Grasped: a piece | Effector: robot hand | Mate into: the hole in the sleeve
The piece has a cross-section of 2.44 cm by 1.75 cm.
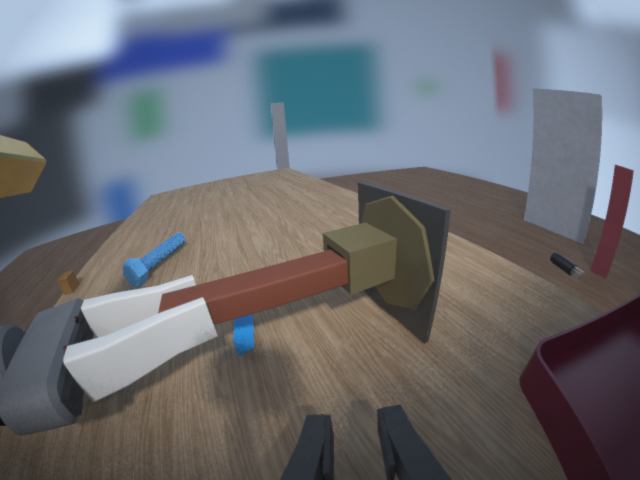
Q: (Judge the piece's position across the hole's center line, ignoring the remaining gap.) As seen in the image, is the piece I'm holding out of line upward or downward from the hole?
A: downward
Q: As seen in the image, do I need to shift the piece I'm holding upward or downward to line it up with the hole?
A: upward
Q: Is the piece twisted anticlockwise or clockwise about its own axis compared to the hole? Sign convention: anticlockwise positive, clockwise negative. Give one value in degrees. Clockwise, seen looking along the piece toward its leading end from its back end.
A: 4
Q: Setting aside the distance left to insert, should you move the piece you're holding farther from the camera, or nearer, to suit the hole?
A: Farther
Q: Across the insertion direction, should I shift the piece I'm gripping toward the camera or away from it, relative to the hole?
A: I should shift it away from the camera.
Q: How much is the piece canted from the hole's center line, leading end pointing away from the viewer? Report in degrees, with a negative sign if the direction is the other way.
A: 0
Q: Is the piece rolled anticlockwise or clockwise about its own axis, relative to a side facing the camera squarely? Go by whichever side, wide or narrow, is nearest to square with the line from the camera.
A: Clockwise
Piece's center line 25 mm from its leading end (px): (304, 276)
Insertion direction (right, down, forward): [0.90, -0.23, 0.36]
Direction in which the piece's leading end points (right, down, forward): [0.90, -0.23, 0.36]
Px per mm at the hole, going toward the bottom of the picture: 1.4
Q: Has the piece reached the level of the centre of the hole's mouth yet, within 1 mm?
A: Yes
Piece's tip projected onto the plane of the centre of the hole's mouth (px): (339, 265)
